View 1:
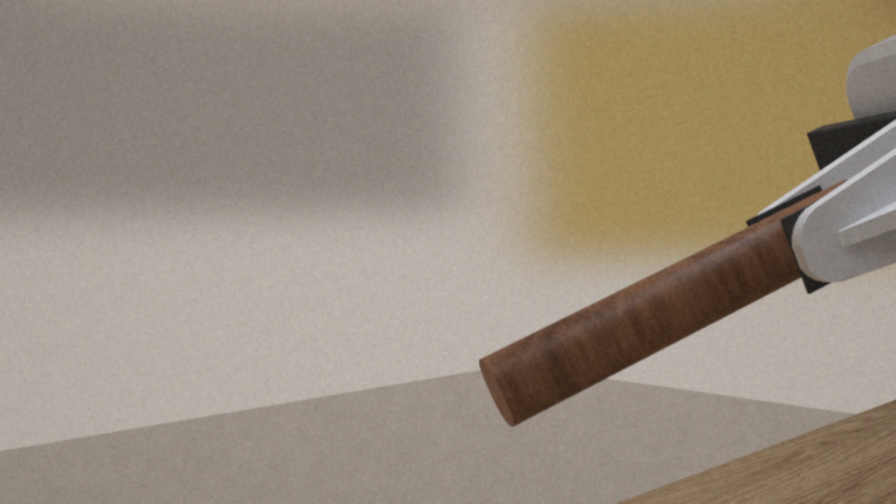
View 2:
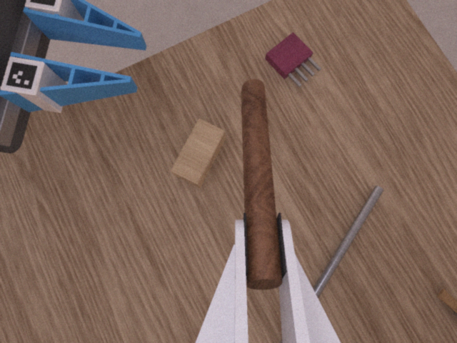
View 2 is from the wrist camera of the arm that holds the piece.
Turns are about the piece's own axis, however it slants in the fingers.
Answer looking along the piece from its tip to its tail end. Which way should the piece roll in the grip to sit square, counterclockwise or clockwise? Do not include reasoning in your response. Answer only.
clockwise
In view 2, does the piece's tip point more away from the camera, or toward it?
away
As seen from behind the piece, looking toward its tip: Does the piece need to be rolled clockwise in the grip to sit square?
no
